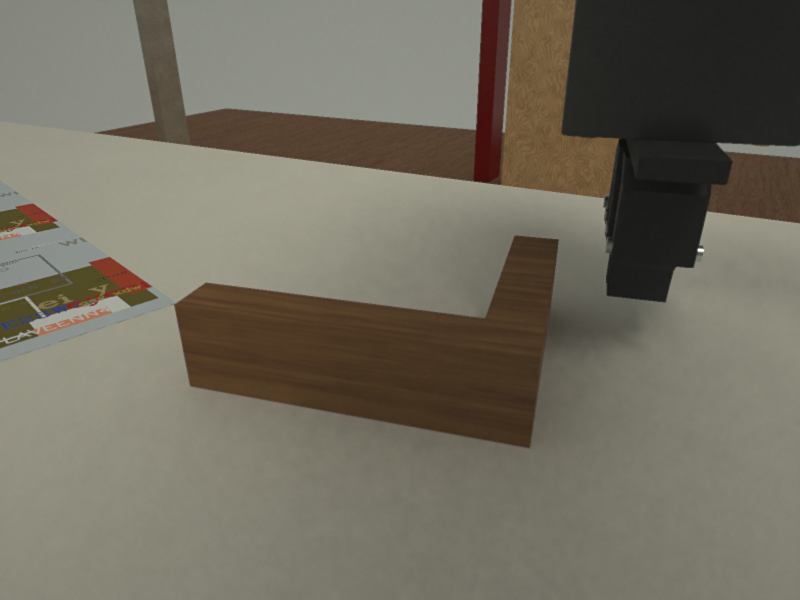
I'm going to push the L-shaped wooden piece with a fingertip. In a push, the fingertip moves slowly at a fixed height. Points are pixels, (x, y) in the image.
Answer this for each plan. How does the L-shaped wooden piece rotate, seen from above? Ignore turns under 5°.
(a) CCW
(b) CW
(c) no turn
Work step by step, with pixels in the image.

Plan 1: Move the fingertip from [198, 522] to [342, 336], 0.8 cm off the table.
Center of mass: [427, 338]
Looking along the push, its line passes 2.7 cm left of the center of mass.
Pushing on the left turns it clockwise.
Answer: b
